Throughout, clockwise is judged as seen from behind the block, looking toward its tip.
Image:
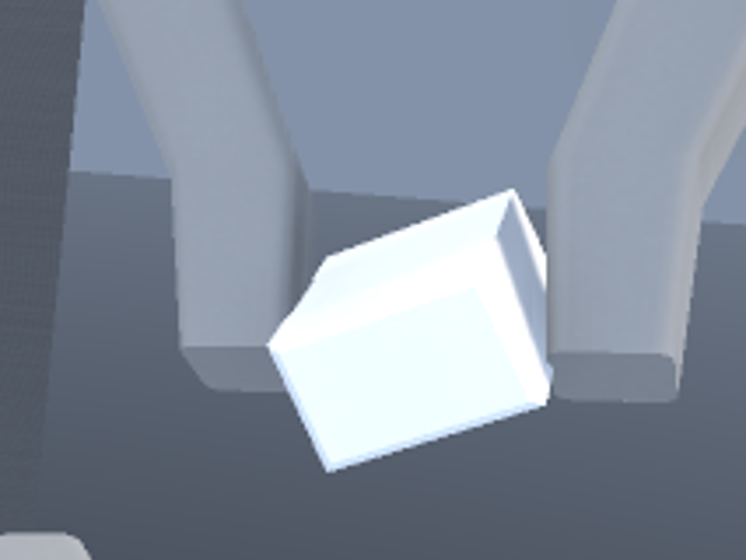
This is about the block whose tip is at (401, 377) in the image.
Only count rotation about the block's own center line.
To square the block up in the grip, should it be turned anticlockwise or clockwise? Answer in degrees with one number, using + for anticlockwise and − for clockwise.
21

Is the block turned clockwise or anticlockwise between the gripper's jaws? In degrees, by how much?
21° clockwise
